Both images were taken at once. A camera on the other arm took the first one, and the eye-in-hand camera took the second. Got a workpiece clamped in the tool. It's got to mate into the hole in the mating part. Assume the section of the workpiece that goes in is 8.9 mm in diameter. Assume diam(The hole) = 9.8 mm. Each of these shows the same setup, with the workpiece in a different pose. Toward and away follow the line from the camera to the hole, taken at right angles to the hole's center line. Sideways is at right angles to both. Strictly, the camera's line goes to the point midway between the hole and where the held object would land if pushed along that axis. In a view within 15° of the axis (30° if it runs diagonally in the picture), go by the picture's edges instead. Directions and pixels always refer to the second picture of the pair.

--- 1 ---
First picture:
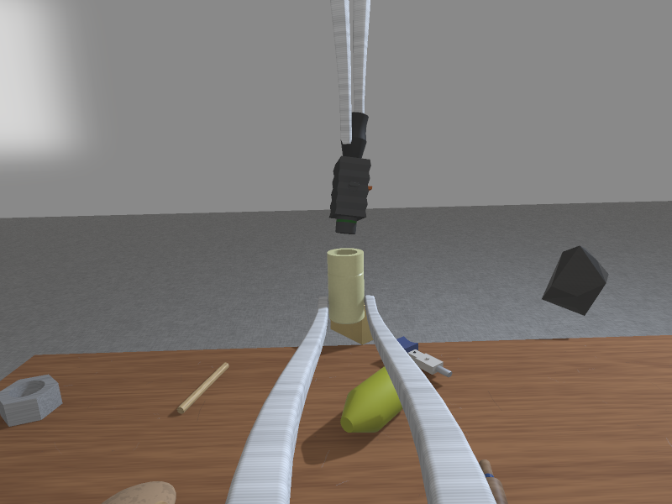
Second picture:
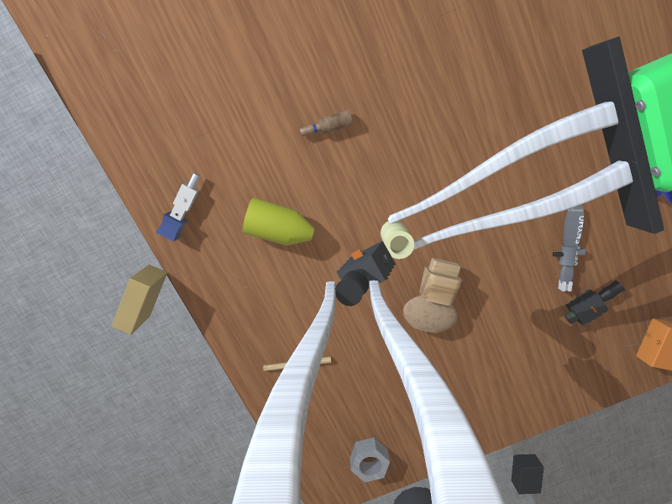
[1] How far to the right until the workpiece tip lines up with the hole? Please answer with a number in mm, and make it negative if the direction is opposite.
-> 13.7
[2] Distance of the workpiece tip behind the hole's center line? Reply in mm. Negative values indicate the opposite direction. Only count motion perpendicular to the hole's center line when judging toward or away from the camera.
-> 0.1
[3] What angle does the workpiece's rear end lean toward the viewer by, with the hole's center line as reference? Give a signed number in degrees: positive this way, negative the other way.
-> 6
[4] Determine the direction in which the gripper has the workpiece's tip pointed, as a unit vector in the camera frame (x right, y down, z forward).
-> [0.29, -0.26, 0.92]

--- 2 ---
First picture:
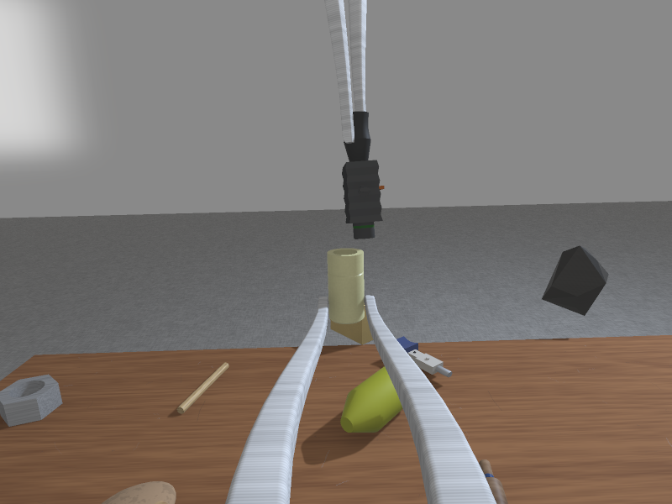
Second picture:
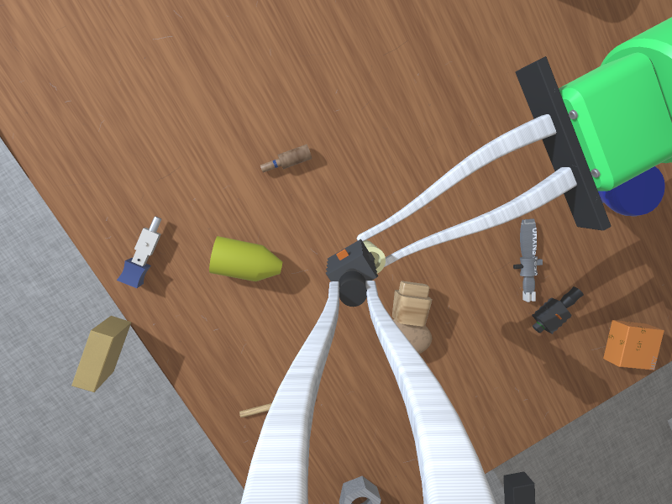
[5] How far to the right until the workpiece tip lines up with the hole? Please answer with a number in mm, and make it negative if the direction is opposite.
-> 11.3
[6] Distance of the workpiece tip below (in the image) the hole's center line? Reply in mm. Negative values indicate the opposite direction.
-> -3.5
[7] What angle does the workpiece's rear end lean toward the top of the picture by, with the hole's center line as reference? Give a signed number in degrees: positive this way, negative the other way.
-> -6
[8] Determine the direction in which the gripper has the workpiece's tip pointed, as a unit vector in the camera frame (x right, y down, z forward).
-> [0.01, -0.28, 0.96]

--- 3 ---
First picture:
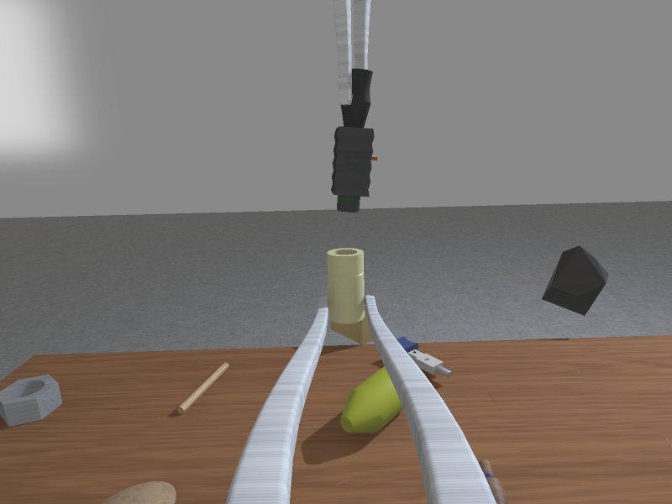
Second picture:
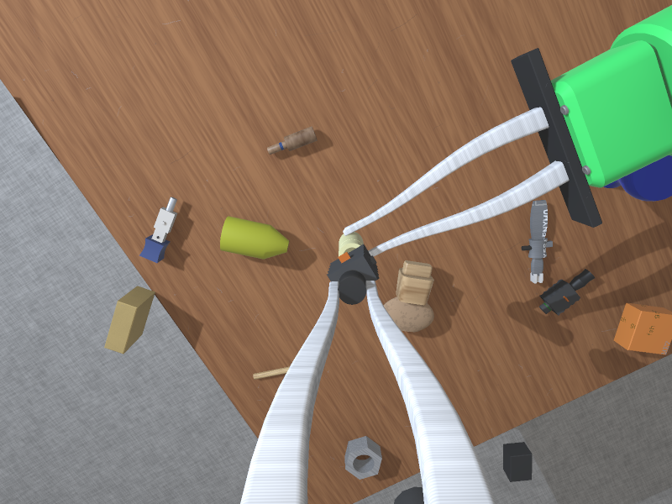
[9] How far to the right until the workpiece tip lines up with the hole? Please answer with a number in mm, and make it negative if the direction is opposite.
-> -0.7
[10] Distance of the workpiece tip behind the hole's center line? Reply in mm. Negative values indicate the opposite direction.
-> -1.8
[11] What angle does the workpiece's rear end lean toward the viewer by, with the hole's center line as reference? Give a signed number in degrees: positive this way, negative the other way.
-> 5
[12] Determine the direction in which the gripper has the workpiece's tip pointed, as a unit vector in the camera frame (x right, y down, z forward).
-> [0.06, -0.20, 0.98]

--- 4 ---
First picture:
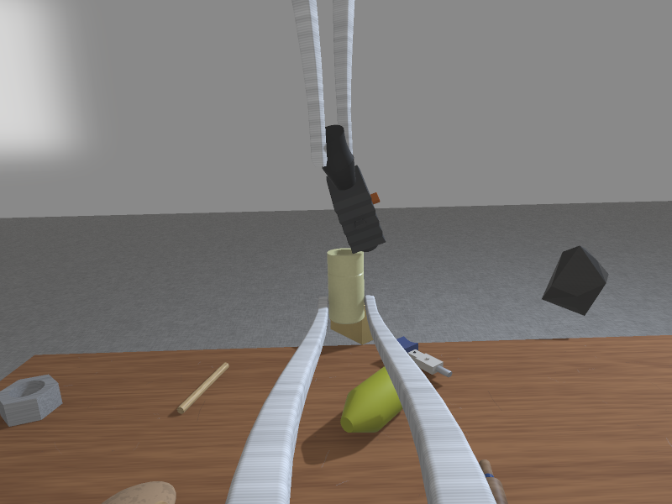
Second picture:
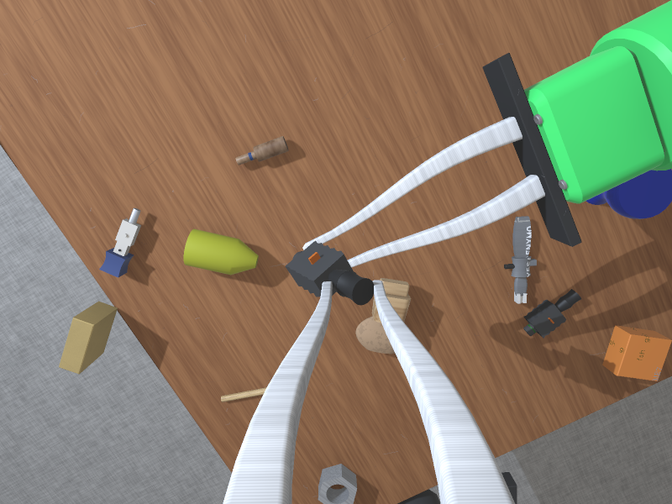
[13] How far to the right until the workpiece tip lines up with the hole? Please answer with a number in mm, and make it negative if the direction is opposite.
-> 6.5
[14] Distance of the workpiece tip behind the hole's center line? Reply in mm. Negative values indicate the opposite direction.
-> -6.7
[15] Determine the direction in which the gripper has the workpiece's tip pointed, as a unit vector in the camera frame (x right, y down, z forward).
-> [-0.56, -0.23, 0.80]

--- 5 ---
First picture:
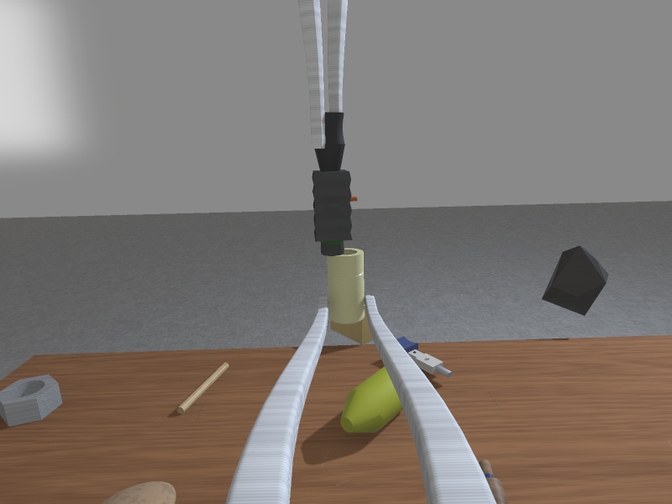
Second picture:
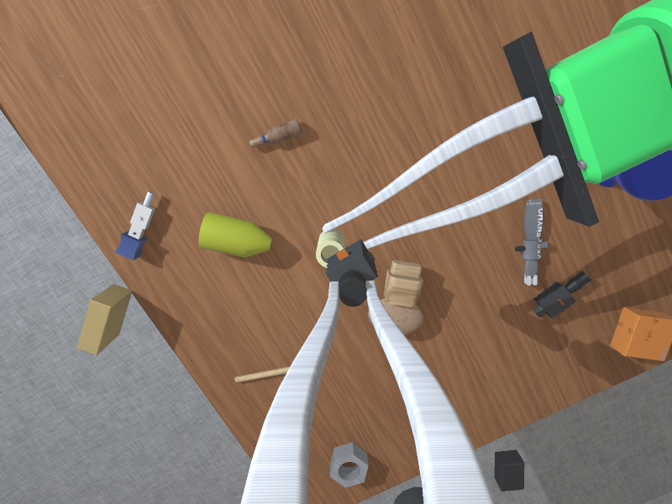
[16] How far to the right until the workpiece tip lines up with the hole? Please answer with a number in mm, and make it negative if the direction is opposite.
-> -10.3
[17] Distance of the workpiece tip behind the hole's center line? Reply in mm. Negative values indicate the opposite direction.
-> 0.1
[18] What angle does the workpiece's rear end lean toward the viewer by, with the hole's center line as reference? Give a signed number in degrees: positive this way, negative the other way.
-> 0
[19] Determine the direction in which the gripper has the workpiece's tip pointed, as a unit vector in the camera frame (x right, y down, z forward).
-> [0.01, -0.28, 0.96]

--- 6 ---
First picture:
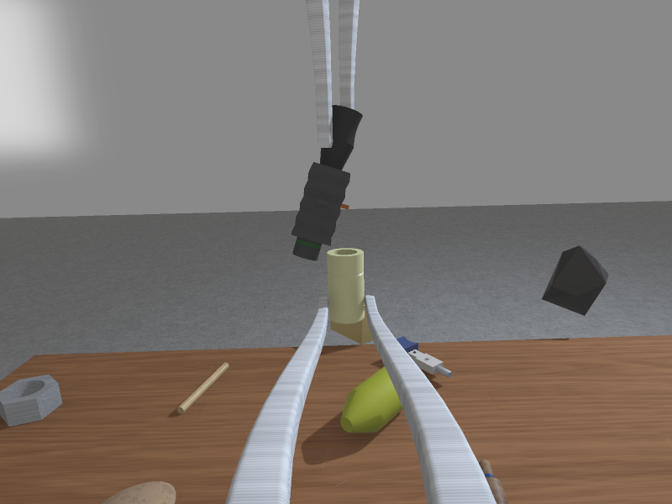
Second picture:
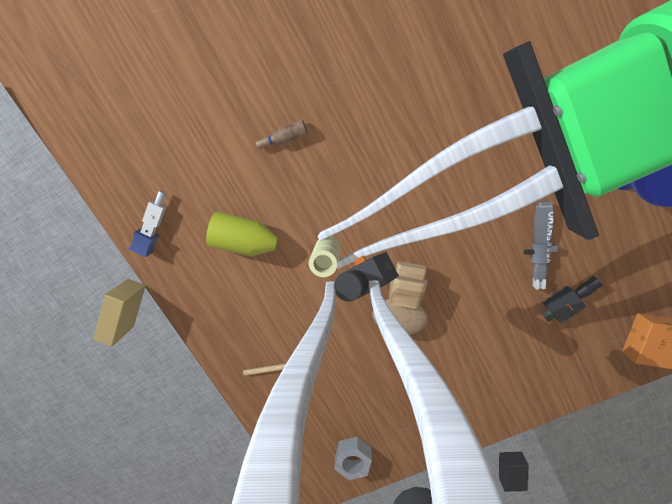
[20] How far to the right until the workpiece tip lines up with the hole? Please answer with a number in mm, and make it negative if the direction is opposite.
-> -28.6
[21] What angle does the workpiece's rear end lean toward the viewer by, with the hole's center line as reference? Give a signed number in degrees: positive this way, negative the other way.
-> 11
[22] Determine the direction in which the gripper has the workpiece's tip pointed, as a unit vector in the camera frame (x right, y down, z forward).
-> [0.34, -0.09, 0.94]
